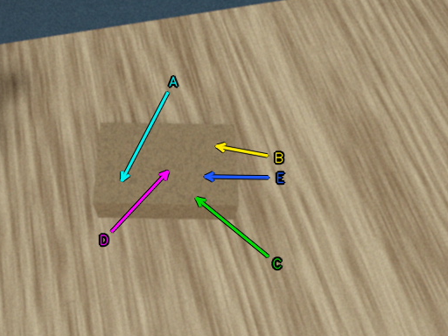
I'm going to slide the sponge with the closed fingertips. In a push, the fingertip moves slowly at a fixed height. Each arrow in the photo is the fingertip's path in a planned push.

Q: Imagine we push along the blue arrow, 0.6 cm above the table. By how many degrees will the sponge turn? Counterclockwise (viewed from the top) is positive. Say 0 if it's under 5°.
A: 0
